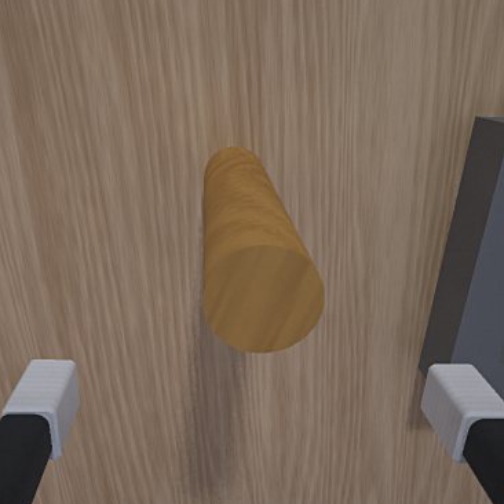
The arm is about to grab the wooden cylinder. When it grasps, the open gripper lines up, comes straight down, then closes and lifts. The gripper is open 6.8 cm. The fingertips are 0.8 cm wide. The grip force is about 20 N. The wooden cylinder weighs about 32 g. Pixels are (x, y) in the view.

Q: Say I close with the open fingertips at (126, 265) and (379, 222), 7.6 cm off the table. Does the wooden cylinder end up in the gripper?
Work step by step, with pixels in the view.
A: Way in: clear.
The fingers overlap it by 3.3 cm from their tips.
Width at the pads: 2.4 cm
Once gripped, the pads press on it head-on.
Weight: about 32 g
Center of mass: (244, 218), 0.0 cm horizontally from the middle of where it's gripped
The pads can hold that.
Answer: Yes
